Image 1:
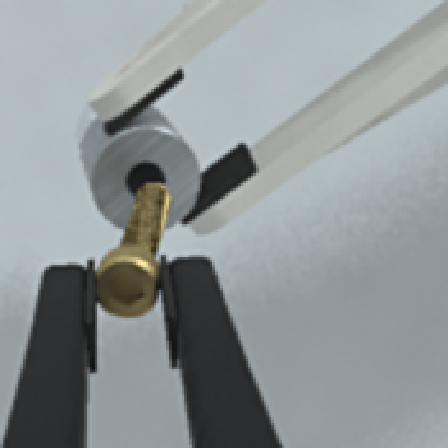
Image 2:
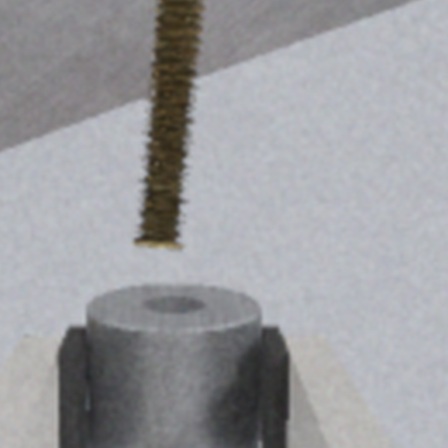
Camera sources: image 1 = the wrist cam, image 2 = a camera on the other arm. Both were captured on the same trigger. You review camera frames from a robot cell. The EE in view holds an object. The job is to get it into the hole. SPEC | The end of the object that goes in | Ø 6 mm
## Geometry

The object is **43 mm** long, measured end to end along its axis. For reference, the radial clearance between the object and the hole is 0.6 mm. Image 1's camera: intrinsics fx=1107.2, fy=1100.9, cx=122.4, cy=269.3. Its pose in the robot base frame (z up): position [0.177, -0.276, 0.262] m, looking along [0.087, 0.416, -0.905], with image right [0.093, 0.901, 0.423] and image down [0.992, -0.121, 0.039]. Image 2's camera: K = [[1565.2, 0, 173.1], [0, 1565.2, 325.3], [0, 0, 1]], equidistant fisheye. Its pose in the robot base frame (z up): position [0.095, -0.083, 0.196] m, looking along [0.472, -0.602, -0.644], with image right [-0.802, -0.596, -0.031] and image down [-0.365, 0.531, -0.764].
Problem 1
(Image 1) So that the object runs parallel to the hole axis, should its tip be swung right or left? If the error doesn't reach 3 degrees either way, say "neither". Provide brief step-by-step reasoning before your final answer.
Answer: Tip at [154, 198]
30 mm back along its center line: [136, 256]
If it were straight, that would be at [179, 246]
The difference has a component of 43.1 px left
At about 6.77 px/mm, that's 43.1 / 6.77 = 6.4 mm
Its tail end leans asin(6.4 / 30) = 12° that way, so its tip points right
=> left
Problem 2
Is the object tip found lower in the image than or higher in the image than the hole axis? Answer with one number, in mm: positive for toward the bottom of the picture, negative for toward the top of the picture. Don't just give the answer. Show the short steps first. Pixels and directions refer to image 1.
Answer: Tip at [154, 198], hole at [145, 181]
Gap along the axis ≈ 6.5 mm
Pushed straight in, it lands at [150, 190]
Its miss has a component of 8.9 px toward the bottom of the picture
Scale that way ≈ 5.48 px/mm
Offset = 8.9 / 5.48 = 1.6 mm
=> 1.6
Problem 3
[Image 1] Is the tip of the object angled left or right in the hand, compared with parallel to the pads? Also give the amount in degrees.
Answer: 8 degrees right
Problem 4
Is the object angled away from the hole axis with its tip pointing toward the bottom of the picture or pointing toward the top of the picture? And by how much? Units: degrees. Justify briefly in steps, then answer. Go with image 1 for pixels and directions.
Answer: Tip at [154, 198]
30 mm back along its center line: [136, 256]
If it were straight, that would be at [179, 246]
The difference has a component of 10.9 px toward the bottom of the picture
At about 6.51 px/mm, that's 10.9 / 6.51 = 1.7 mm
Its tail end leans asin(1.7 / 30) = 3° that way, so its tip points toward the top of the picture
=> 3 degrees up
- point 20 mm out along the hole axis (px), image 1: [160, 208]
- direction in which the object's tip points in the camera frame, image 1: [0.12, -0.35, 0.93]
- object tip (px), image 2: [157, 247]
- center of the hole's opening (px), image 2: [173, 304]
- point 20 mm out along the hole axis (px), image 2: [174, 127]
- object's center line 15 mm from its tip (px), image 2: [170, 112]
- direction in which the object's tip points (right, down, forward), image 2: [-0.09, 0.99, 0.08]
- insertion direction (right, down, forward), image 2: [0.00, 0.96, 0.28]
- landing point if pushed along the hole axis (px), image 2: [158, 303]
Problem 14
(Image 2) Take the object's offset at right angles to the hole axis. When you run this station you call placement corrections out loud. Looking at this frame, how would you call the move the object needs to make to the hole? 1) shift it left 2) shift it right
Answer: 2
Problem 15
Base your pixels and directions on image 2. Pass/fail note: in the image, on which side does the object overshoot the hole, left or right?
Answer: Left
